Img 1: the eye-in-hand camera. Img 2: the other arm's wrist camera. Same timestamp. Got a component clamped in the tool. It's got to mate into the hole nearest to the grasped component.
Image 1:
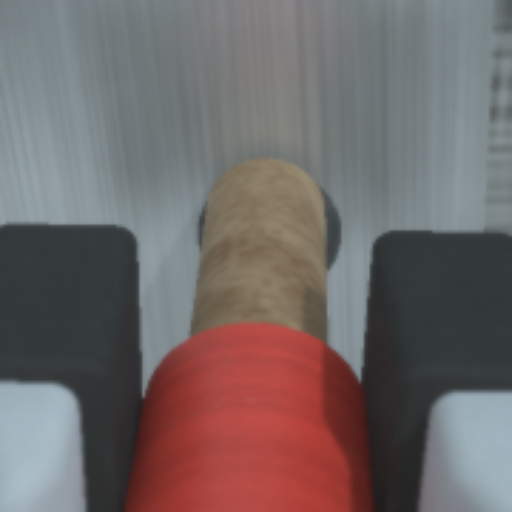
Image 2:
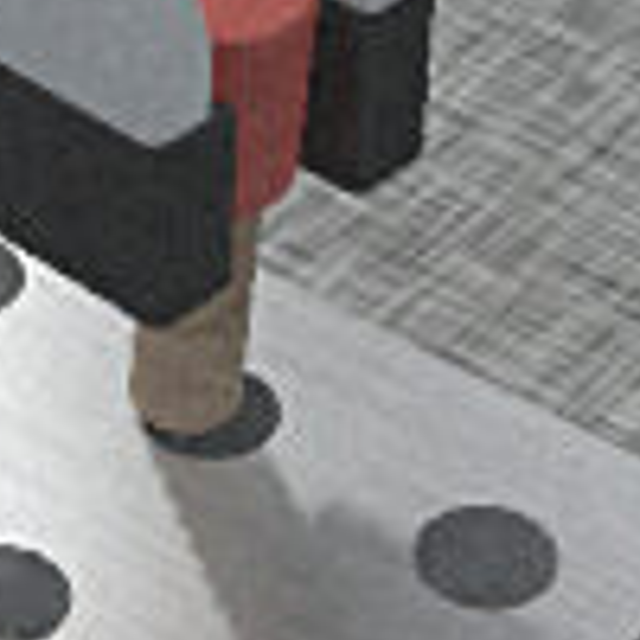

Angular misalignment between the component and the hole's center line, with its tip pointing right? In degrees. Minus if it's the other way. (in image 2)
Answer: -2.8
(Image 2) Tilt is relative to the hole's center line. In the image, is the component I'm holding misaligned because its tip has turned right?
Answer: No
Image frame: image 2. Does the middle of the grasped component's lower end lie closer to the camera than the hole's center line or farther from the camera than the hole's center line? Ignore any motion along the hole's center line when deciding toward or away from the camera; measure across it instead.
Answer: Farther
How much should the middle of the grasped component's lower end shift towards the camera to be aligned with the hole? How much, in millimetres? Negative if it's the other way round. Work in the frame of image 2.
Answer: 1.7
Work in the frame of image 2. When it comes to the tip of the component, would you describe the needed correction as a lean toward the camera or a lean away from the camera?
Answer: Toward
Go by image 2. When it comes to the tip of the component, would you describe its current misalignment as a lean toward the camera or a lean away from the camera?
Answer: Away
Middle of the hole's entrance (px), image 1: (269, 235)
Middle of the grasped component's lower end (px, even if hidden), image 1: (265, 208)
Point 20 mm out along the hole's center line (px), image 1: (267, 340)
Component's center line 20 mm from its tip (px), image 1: (259, 327)
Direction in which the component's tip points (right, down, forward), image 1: [0.05, -0.60, 0.79]
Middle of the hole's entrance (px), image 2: (210, 411)
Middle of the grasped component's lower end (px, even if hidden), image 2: (184, 394)
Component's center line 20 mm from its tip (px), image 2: (198, 249)
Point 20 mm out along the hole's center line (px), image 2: (215, 257)
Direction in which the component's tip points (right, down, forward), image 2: [-0.07, 0.78, 0.63]
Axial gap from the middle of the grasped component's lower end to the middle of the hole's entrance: 0.6 mm
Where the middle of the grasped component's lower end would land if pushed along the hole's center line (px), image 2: (184, 398)
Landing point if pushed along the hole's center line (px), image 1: (265, 206)
